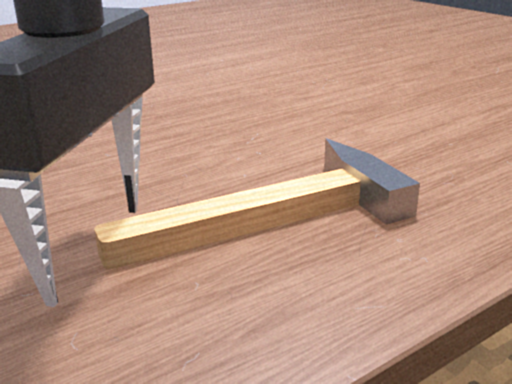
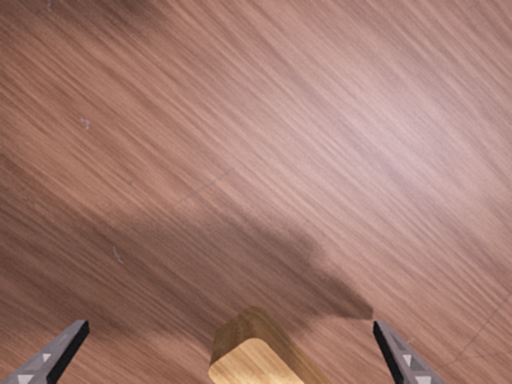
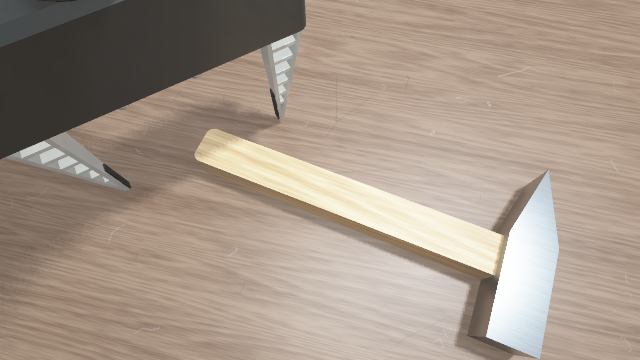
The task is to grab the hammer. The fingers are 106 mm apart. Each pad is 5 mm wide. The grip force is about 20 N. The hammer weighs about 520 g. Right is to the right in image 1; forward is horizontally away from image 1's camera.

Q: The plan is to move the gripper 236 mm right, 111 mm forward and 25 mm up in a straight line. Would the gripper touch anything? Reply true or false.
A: true
